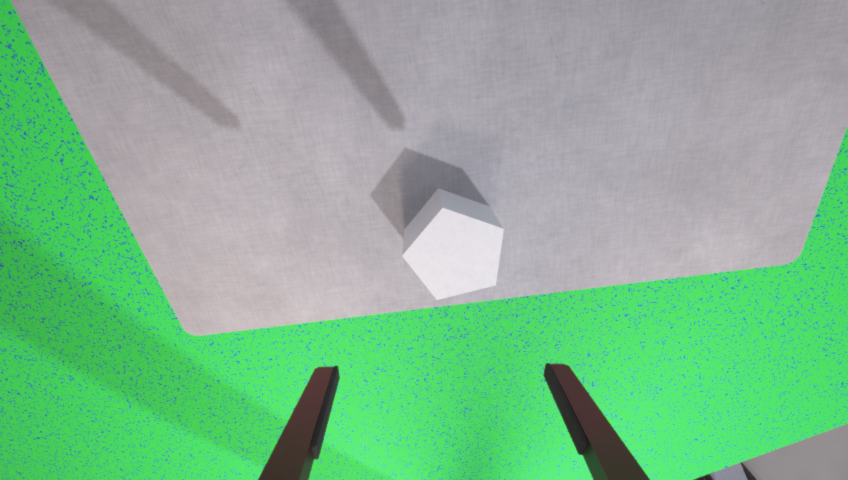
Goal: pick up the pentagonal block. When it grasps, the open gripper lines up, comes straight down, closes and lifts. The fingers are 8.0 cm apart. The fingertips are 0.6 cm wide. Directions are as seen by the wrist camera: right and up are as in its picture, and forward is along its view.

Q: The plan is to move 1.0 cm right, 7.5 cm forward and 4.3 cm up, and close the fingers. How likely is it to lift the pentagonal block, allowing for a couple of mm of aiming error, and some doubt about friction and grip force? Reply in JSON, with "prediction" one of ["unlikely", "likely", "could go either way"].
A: {"prediction": "likely"}

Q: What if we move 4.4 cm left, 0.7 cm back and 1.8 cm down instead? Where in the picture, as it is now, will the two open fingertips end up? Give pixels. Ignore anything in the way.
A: (216, 428) and (433, 424)

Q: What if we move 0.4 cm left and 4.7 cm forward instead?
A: (354, 336) and (505, 335)
